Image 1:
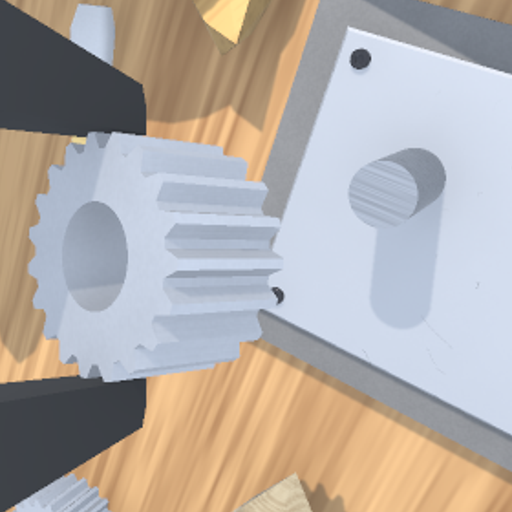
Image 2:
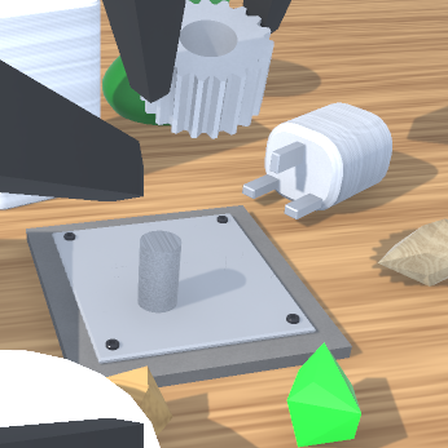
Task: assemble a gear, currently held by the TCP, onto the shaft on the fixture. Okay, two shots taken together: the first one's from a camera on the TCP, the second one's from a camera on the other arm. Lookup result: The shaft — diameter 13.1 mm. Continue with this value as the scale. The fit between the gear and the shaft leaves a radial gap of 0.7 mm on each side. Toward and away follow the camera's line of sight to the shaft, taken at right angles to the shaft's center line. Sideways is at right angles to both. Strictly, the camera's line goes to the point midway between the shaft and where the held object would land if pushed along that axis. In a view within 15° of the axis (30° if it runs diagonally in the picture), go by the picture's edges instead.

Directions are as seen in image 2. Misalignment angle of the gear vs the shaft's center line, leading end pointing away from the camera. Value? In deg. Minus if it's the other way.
19.9
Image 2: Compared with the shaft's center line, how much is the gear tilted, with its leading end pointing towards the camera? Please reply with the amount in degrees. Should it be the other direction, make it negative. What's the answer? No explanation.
-19.9
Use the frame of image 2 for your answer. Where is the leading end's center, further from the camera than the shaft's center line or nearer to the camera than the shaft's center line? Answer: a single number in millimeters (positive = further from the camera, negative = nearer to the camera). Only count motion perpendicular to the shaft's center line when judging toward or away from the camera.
-8
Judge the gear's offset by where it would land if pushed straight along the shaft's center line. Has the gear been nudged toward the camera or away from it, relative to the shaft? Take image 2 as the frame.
Toward it
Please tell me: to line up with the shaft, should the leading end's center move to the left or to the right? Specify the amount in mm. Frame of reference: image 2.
left, 9 mm
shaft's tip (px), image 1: (382, 194)
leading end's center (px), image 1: (195, 256)
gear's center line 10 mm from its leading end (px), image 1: (143, 256)
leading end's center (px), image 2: (201, 96)
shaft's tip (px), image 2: (160, 241)
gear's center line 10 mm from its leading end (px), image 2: (204, 65)
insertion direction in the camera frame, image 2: [-0.02, 0.81, 0.58]
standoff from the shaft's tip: 51 mm
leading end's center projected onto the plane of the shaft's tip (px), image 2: (188, 257)
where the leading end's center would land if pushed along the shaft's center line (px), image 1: (321, 200)
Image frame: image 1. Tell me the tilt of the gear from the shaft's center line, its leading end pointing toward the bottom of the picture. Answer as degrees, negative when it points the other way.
17.5
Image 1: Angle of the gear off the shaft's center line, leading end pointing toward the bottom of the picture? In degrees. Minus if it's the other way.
17.5
